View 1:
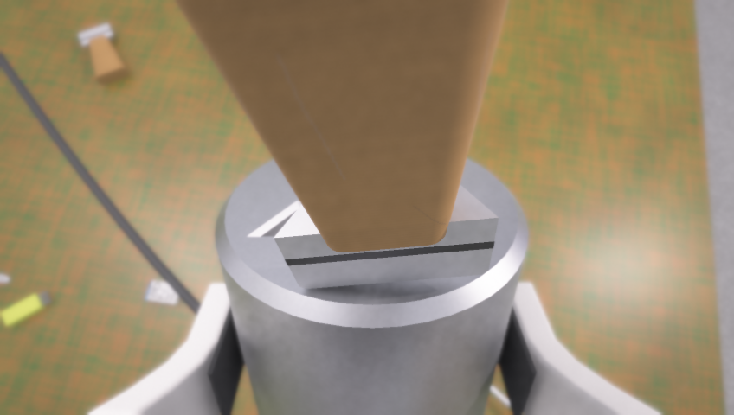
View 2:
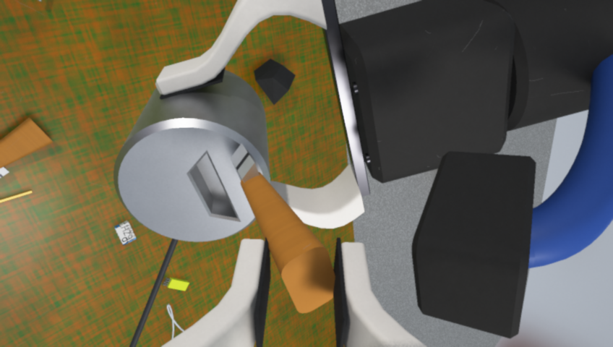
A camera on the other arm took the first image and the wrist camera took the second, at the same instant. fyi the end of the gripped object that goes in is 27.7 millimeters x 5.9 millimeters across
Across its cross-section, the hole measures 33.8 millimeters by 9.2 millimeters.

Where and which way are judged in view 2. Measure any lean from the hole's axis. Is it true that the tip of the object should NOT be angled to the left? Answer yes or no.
yes
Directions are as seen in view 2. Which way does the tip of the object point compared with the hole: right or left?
Left
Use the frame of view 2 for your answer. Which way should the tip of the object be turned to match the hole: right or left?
Right
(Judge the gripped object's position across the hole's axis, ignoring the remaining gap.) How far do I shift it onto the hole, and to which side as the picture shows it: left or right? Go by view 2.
12.2 mm to the left
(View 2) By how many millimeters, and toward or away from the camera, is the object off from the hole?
12.2 mm toward the camera.
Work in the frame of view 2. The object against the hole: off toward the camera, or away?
toward the camera
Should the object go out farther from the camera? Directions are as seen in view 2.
Yes
